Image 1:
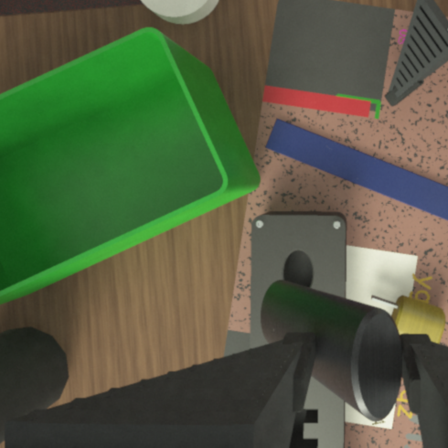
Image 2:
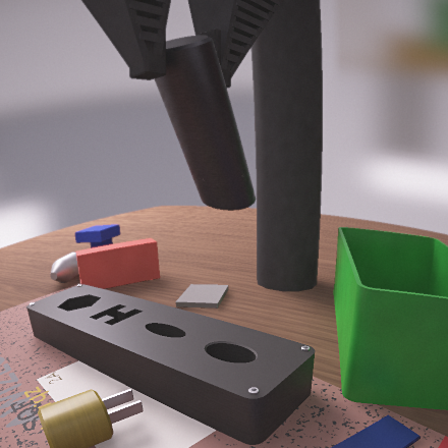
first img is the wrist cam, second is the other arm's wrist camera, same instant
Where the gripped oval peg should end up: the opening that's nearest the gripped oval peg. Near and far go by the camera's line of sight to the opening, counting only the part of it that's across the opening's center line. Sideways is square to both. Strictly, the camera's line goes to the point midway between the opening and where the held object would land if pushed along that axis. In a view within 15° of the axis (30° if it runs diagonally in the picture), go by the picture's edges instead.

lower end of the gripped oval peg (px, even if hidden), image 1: (278, 312)
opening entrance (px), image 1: (297, 273)
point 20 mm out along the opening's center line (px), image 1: (292, 283)
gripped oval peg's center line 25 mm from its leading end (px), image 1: (303, 325)
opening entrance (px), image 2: (230, 351)
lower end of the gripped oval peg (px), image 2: (228, 199)
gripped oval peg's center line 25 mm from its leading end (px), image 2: (212, 152)
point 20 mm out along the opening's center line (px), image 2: (229, 316)
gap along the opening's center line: 78.5 mm
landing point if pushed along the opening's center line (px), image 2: (231, 357)
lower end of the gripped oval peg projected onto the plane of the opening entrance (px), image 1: (305, 266)
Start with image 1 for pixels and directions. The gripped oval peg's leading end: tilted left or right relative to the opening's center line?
left
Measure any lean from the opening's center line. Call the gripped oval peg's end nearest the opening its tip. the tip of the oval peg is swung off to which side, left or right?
left
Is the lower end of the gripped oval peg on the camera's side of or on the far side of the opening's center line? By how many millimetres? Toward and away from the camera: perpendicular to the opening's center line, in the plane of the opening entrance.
6.6 mm to the camera's side
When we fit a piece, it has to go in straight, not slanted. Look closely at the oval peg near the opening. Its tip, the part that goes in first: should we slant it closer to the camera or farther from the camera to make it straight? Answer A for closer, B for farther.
A
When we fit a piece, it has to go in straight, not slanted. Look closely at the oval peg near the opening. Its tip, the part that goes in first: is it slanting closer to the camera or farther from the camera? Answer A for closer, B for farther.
B
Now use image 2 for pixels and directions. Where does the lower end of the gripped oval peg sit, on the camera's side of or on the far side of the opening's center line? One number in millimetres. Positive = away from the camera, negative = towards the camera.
-6.8
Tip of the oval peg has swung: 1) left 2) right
2
